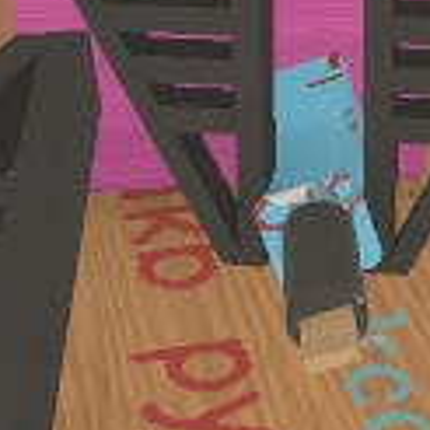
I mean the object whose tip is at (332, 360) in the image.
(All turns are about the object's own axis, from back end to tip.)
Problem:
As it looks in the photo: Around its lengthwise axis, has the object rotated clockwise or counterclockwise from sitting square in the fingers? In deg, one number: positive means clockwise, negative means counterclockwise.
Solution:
-18
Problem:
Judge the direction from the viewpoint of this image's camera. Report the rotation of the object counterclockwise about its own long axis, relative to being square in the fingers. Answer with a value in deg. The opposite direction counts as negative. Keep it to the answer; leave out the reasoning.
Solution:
+18
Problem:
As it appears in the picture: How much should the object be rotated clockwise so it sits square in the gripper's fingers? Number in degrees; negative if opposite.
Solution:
+18
